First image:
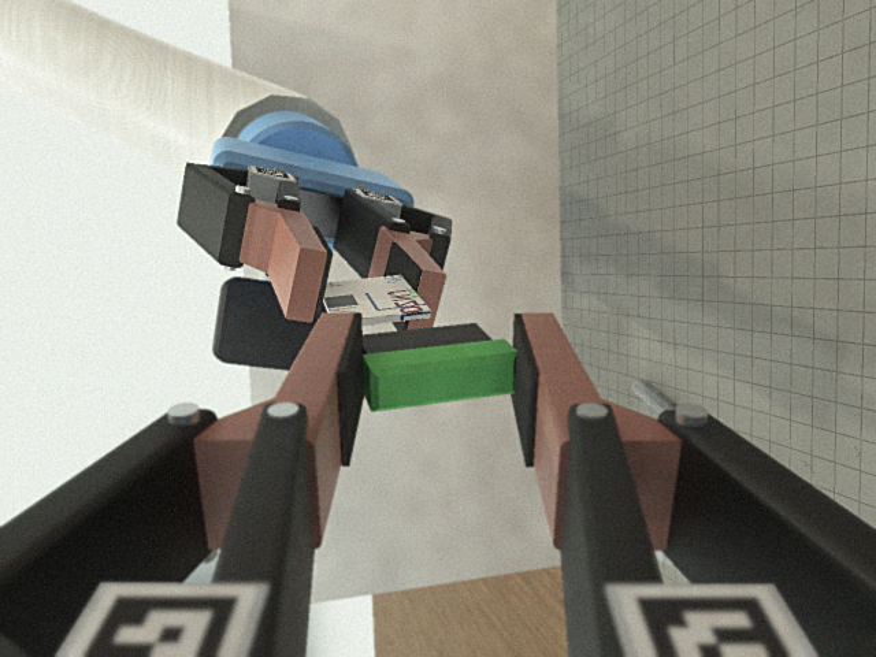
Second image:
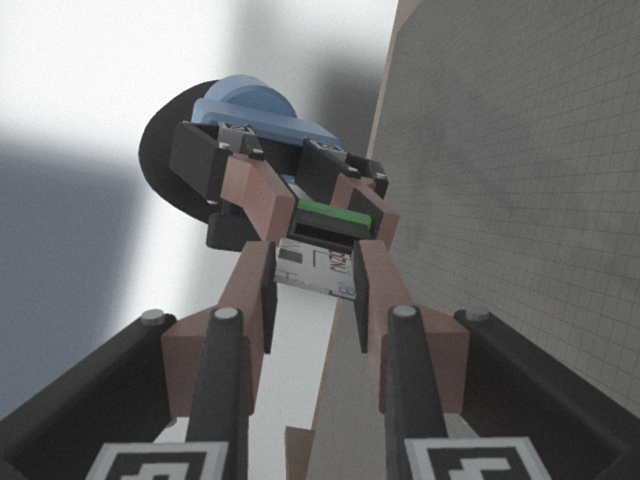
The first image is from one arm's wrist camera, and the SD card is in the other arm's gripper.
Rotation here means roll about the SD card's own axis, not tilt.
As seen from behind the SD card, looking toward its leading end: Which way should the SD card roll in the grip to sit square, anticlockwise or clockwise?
anticlockwise
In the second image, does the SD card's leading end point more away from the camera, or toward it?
away
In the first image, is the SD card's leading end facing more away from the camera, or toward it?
toward
